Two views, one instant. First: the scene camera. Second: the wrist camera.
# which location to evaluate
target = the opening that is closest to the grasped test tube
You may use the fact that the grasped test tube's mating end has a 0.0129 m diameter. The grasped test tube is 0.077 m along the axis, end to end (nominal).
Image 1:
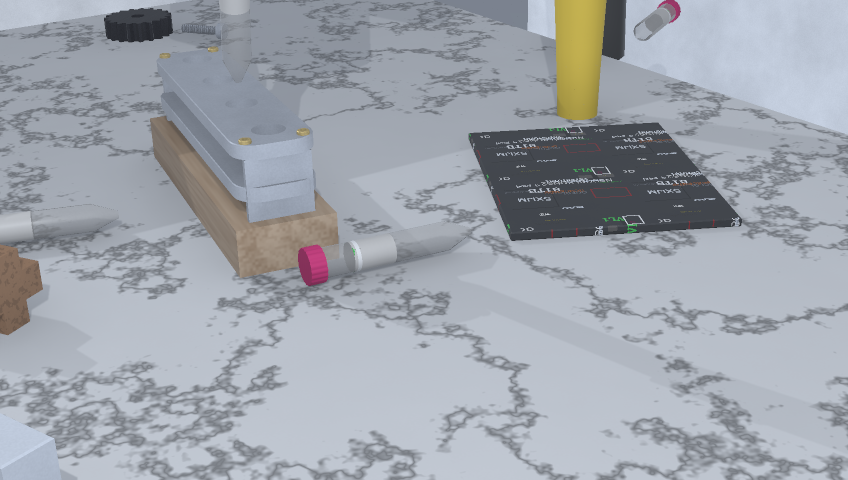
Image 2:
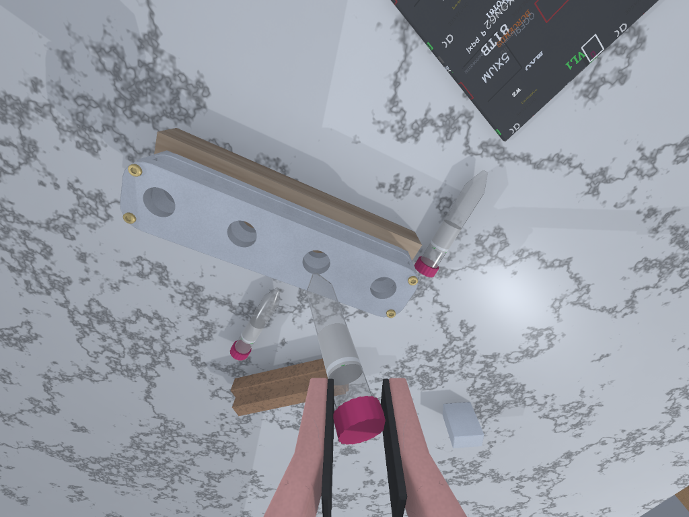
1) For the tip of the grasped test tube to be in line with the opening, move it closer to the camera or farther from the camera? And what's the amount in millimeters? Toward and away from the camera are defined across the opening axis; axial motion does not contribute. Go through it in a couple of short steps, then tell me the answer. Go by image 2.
Image 2: tip at (315, 274), opening at (316, 262)
Image 1: tip at (238, 80), opening at (241, 103)
Let g be the gap along the axis, d the offset away from image 2's camera, and s the offset to the right in image 2
s ≈ 0.3 mm
In image 2 it looks 6.2 mm out along the axis: 0.5 g + 0.87 d = 6.2
In image 1 it looks 9.9 mm out along the axis: 0.95 g - 0.15 d - 0.26 s = 9.9
Solving: g = 10.7 mm, d = 1.0 mm
Answer: 1.0 mm closer

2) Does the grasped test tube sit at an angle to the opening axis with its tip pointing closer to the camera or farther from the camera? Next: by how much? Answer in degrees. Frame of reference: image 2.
7° closer

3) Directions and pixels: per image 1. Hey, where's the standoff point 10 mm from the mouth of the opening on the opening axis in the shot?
(239, 81)

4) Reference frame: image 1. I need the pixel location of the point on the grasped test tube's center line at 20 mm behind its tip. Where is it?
(236, 42)

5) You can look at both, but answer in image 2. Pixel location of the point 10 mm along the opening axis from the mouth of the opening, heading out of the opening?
(314, 272)

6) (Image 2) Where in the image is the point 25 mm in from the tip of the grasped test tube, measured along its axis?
(326, 311)

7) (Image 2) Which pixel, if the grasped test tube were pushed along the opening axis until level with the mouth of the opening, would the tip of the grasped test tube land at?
(316, 264)

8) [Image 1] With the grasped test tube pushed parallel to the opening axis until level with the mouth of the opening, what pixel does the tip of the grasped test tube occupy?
(240, 103)

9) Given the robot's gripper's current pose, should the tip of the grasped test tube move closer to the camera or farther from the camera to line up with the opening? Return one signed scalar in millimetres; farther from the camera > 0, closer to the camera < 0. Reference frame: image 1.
0.8
